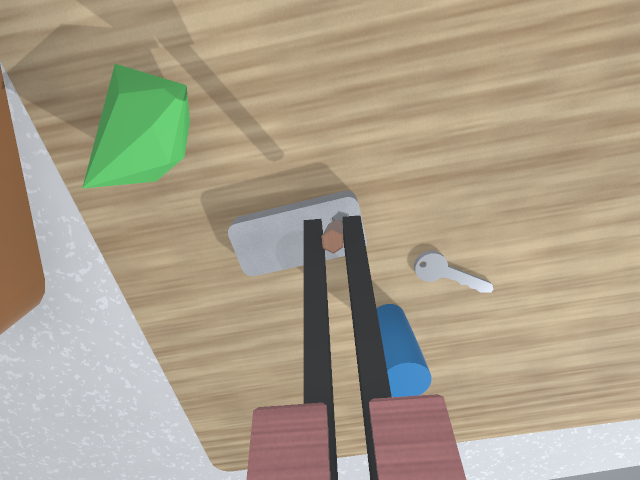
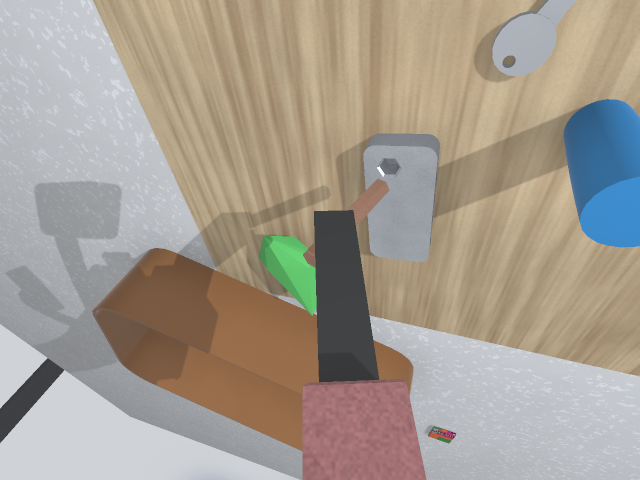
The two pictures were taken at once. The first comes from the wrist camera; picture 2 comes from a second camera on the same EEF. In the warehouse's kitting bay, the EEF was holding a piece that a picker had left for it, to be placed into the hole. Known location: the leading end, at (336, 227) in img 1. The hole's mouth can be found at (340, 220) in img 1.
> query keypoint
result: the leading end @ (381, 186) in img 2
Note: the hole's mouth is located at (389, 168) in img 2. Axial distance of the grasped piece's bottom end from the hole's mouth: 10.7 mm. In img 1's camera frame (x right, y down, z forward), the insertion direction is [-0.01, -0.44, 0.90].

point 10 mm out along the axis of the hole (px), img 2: (384, 180)
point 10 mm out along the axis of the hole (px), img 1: (341, 228)
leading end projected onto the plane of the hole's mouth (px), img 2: (386, 172)
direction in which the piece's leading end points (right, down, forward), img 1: [0.05, -0.15, 0.99]
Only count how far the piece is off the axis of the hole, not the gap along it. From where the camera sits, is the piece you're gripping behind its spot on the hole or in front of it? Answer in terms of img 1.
In front
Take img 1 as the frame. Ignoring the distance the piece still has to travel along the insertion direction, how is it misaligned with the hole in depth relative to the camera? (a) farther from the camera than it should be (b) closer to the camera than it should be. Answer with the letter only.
b
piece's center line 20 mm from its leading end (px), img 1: (334, 232)
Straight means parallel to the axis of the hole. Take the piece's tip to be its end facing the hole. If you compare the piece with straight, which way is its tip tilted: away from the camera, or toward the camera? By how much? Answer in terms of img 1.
Away from the camera, 17 degrees
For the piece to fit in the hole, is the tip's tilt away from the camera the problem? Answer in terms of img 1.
Yes
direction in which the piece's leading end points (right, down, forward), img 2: [0.58, -0.62, 0.53]
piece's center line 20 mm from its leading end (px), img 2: (356, 212)
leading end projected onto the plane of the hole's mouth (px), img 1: (335, 219)
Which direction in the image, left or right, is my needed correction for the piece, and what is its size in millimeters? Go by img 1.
Right, 2.5 mm
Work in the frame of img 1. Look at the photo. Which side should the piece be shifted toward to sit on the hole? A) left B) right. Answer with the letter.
B
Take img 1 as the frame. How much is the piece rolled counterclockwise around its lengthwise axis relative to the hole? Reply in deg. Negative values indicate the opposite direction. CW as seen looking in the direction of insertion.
-9
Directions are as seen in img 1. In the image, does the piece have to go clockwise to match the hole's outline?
No.
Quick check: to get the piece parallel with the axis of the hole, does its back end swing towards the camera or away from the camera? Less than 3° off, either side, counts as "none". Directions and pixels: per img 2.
towards
